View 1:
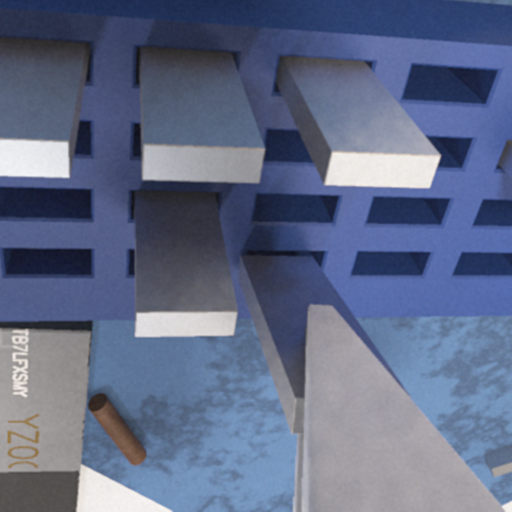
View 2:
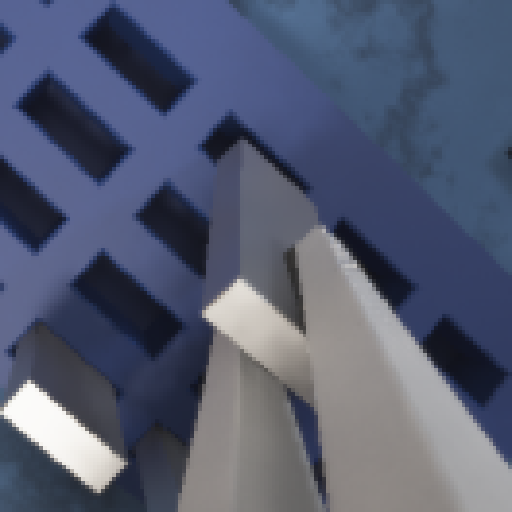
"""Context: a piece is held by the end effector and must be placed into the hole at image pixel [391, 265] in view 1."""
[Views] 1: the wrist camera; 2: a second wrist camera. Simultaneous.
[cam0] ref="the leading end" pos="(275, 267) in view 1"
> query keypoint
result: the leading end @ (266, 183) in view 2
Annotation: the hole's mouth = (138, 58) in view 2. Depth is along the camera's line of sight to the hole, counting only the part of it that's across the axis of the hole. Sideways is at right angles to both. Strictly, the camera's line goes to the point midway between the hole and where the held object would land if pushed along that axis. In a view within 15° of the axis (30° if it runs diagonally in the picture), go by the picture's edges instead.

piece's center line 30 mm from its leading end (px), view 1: (301, 317)
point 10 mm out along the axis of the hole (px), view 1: (404, 289)
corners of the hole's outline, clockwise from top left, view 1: (358, 252), (431, 253), (423, 277), (351, 276)
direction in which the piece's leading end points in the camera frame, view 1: [-0.13, -0.25, 0.96]
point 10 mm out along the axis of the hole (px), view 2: (142, 52)
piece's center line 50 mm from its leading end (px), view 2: (274, 290)
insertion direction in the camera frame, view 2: [-0.11, 0.10, 0.99]
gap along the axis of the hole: 2.5 mm
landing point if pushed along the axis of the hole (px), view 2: (263, 183)
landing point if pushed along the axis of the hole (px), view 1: (273, 261)
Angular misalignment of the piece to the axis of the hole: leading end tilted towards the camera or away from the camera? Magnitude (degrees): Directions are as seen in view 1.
away, 18°
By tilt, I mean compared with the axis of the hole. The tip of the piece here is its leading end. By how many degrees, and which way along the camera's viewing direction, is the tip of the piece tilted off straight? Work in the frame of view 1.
18° away from the camera
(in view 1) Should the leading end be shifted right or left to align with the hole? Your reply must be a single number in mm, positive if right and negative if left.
29.6
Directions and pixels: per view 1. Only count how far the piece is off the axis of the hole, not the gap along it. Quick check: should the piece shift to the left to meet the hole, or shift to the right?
It should shift to the right.
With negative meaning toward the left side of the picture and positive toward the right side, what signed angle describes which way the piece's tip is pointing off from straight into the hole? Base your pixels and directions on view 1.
-7°
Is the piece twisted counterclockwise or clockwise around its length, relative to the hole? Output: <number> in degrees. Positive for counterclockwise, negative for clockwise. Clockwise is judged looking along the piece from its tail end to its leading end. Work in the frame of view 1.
0
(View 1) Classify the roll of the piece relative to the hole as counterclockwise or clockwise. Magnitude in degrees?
0°
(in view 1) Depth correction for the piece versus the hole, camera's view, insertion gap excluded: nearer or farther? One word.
farther
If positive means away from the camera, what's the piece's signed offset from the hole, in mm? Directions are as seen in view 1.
-17.4 mm
